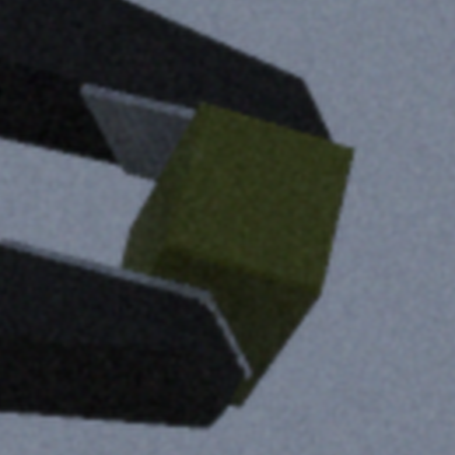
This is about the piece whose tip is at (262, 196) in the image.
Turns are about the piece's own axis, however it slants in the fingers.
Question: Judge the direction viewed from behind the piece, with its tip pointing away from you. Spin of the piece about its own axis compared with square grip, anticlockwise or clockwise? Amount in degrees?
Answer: 12 deg clockwise
